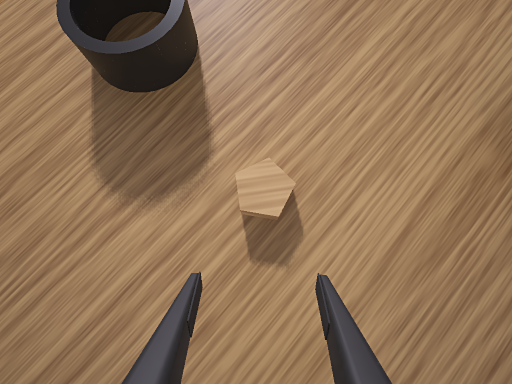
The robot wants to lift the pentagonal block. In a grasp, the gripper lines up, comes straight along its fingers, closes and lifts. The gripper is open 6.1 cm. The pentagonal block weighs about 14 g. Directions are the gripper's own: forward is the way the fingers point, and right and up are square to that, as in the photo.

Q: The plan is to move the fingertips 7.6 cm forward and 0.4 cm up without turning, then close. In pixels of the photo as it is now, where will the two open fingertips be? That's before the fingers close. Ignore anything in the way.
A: [218, 198] and [299, 199]

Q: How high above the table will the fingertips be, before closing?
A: 1.0 cm

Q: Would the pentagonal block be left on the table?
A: No

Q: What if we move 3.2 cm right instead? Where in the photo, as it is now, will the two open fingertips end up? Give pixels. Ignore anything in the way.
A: [262, 280] and [377, 282]

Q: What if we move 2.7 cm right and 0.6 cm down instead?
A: [251, 287] and [364, 289]

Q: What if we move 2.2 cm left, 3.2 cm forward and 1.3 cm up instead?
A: [172, 223] and [273, 225]

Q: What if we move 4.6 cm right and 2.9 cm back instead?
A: [292, 331] and [430, 333]
